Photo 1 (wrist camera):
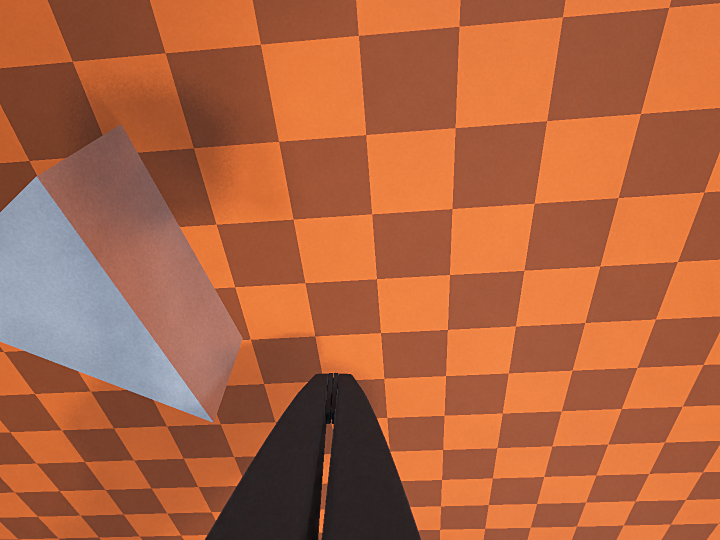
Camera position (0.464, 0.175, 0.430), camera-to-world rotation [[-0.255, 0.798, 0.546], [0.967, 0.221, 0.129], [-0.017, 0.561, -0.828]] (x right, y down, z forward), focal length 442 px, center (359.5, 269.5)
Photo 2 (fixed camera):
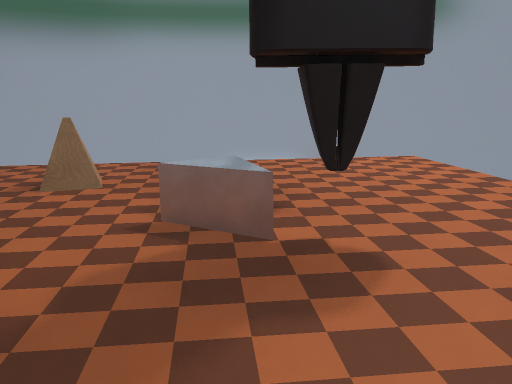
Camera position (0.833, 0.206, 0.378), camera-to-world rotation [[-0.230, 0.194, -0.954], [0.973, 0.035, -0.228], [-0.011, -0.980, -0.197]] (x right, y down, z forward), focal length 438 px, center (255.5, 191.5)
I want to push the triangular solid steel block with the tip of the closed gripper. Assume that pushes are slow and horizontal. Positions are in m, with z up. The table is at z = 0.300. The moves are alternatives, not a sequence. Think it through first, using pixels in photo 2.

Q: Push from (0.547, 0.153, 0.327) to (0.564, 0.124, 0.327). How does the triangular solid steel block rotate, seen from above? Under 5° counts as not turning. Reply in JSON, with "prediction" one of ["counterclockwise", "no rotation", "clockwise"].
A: Center of mass: (220, 192)
Path: (278, 180) to (229, 183)
Looking along the push, its line passes 0.007 m left of the center of mass.
Pushing on the left turns it clockwise.
Answer: {"prediction": "clockwise"}

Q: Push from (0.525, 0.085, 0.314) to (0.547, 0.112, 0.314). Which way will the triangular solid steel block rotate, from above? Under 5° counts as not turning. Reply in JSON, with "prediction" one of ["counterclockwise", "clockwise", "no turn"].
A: Center of mass: (220, 192)
Path: (196, 190) to (221, 197)
Looking along the push, its line passes 0.008 m left of the center of mass.
Pushing on the left turns it clockwise.
Answer: {"prediction": "clockwise"}

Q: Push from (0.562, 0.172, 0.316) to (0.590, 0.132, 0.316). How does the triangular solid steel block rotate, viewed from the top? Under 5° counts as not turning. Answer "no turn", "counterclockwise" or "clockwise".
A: Center of mass: (220, 192)
Path: (304, 202) to (232, 209)
Looking along the push, its line passes 0.034 m left of the center of mass.
Pushing on the left turns it clockwise.
Answer: clockwise
